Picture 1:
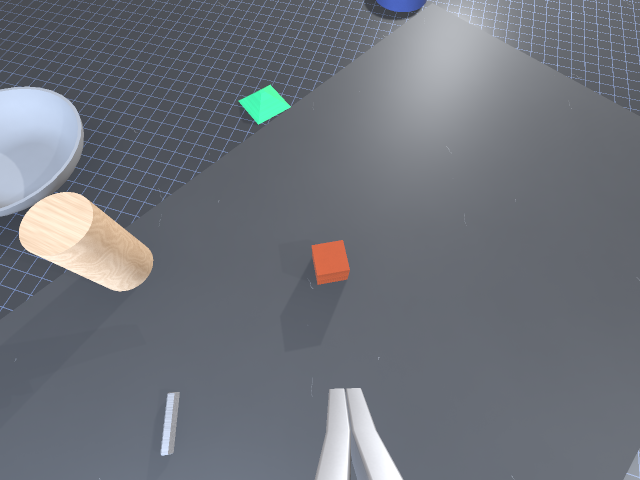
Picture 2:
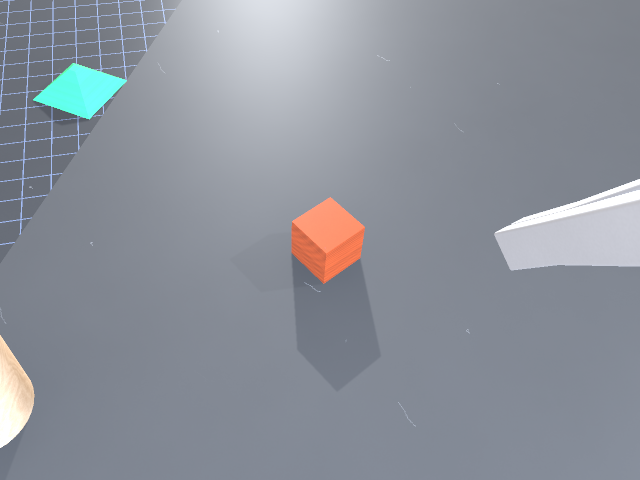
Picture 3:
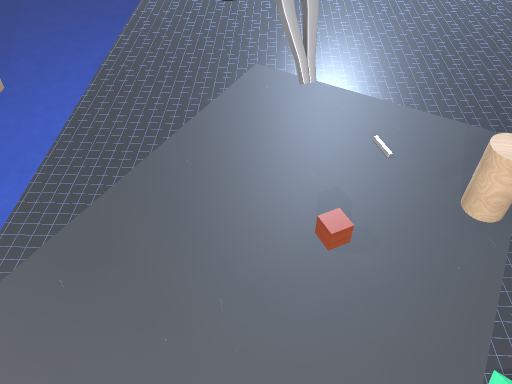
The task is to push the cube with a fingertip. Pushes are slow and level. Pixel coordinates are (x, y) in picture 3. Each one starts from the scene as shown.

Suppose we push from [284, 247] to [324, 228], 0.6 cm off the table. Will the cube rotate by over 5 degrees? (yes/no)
yes

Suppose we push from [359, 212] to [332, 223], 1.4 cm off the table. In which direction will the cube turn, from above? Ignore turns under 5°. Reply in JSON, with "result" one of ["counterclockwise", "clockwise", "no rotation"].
{"result": "counterclockwise"}

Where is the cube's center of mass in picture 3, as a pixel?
[333, 229]

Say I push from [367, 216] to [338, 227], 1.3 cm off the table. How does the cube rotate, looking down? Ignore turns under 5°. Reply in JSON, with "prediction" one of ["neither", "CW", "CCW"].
{"prediction": "neither"}

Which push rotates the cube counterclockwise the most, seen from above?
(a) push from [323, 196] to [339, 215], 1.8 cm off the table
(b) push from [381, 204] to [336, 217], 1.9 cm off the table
(b)
